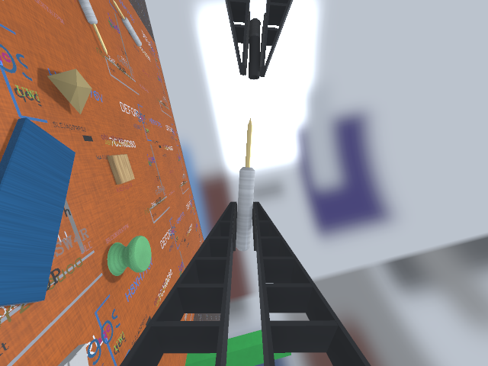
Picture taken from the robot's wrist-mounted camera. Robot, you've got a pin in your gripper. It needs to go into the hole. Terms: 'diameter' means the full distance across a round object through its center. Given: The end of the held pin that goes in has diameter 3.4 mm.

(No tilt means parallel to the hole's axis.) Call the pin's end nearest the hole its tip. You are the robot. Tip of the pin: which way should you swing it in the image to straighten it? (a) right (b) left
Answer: b
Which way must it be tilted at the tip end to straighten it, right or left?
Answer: left
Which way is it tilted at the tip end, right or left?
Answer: right
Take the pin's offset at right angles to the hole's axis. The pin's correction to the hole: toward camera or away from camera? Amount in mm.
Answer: Away from camera, 3.3 mm.
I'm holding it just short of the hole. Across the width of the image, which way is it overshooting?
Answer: To the left.
